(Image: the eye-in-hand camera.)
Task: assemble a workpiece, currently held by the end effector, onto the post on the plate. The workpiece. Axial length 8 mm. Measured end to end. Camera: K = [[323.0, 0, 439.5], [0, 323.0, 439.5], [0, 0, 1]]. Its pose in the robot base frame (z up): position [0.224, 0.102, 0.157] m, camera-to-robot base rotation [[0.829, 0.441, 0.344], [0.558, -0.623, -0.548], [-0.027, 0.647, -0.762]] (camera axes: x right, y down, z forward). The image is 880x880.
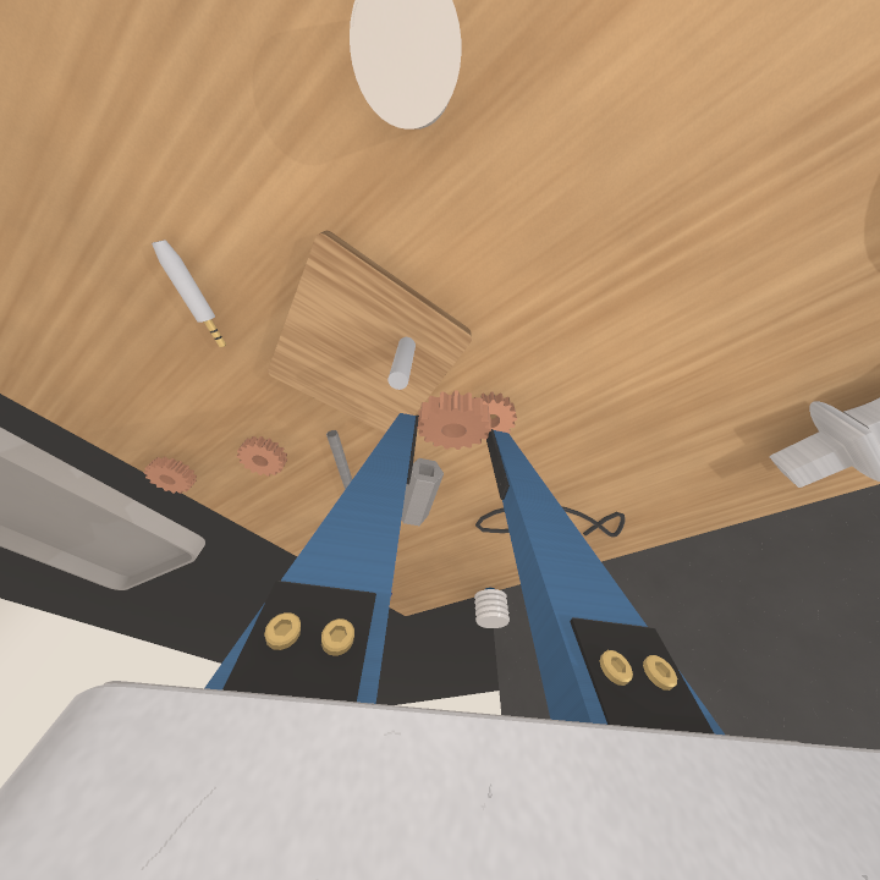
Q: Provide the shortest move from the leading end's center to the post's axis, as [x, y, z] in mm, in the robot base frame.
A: [-25.1, -3.8, 0.0]

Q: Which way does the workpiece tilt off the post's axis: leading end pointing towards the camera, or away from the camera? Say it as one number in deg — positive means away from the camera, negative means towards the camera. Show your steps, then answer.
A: If it were straight, the workpiece would be seen about 36° from end-on
It's seen about 53° from end-on
Its tail end leans 53 - 36 = 17° away from the camera, so its leading end points towards the camera
Answer: -17

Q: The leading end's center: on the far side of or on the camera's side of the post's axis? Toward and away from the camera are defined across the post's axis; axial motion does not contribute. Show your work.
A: Leading end at [454, 414], post at [398, 380]
Gap along the axis ≈ 7.4 mm
Pushed straight on, it lands at [454, 404]
Its miss has a component of 16.5 px away from the camera
Scale that way ≈ 2.06 px/mm
Offset = 16.5 / 2.06 = 8.0 mm
Answer: Far side

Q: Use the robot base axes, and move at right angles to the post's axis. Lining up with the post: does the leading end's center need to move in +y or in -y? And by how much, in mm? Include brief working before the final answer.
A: Move right ≈ -24.0 mm, along [0.89, 0.46, 0.00]
Move away from the camera ≈ -8.0 mm, along [0.46, -0.89, 0.00]
y: -24.0 × 0.46 + -8.0 × -0.89 = -3.9 mm
Answer: 3.9 mm -y

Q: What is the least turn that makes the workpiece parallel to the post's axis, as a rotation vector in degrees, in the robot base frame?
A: [-14, -9, 0]

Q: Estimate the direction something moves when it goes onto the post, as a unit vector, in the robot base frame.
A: [0.00, 0.00, -1.00]

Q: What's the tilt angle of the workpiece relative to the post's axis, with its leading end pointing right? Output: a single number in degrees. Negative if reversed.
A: -1

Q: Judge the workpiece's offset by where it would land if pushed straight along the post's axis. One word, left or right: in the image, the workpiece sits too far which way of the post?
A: right

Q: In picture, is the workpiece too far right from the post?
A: Yes

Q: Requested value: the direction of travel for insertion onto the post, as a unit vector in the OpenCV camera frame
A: [0.03, -0.65, 0.76]

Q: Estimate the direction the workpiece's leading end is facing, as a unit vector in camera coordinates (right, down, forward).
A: [0.04, -0.84, 0.54]

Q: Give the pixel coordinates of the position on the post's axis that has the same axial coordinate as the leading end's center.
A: [395, 390]
